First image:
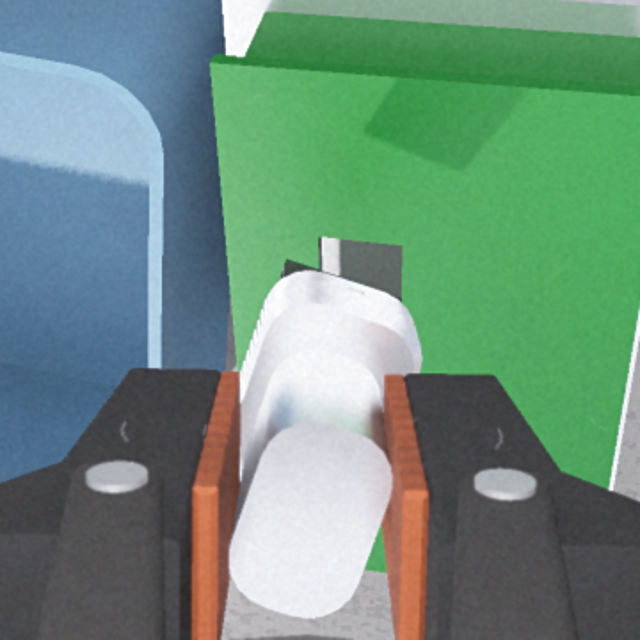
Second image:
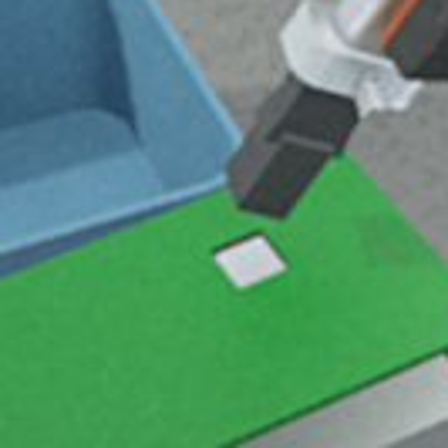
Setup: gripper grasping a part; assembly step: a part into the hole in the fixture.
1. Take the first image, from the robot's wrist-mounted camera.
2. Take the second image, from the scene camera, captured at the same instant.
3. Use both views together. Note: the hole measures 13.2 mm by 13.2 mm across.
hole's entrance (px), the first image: [360, 273]
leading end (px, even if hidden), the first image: [313, 310]
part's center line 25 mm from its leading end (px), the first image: [312, 362]
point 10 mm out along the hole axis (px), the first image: [349, 316]
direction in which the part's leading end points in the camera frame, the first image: [0.01, -0.14, 0.99]
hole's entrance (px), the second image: [250, 257]
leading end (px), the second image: [252, 196]
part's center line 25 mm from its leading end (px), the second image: [309, 118]
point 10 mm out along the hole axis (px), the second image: [250, 226]
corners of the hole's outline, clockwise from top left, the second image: [209, 249], [260, 228], [291, 266], [239, 287]
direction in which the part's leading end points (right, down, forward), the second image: [-0.45, 0.73, 0.51]
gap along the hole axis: 13 mm
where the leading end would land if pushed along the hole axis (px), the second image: [252, 238]
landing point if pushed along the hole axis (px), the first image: [329, 253]

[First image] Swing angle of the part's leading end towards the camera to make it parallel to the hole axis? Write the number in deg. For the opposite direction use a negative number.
29

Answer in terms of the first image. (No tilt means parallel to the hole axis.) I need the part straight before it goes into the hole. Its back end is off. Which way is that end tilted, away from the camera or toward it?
Toward the camera.

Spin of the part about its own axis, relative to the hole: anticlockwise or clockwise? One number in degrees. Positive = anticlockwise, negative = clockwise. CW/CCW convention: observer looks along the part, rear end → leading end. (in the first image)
-18

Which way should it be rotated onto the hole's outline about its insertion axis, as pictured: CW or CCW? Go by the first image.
CCW

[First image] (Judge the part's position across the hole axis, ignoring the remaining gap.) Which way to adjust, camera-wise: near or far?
Far.

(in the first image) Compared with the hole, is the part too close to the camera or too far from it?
Too close

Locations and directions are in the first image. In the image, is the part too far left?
Yes

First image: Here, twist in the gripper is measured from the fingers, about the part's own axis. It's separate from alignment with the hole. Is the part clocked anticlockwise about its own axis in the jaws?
no

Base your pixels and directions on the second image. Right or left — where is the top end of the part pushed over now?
It is pushed over to the right.

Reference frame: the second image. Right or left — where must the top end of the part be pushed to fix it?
It must be pushed to the left.

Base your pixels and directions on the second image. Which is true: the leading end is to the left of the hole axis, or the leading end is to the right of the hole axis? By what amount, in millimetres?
1 mm right

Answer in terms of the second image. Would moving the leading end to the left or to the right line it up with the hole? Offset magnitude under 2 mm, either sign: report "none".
none

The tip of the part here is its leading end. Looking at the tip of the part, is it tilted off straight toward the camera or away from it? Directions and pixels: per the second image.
Toward

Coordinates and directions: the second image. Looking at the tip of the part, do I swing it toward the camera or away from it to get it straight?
Away
